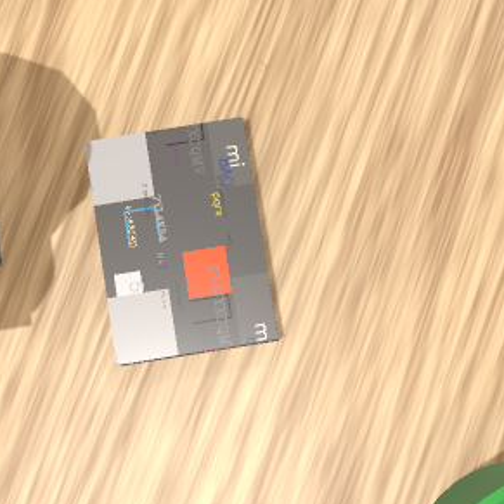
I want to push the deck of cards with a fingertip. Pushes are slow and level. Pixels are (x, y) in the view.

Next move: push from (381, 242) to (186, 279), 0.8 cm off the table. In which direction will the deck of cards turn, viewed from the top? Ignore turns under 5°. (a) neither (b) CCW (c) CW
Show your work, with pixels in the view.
In the view, it goes mostly left.
The center of mass is at (182, 241).
The push's line passes below the center of mass.
Pushing left, below the center of mass, turns it clockwise.
Answer: c
